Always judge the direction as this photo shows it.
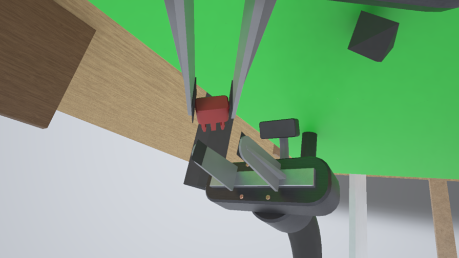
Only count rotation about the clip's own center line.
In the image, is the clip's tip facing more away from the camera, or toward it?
away
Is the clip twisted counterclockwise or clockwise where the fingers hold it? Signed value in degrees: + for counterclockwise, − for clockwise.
10
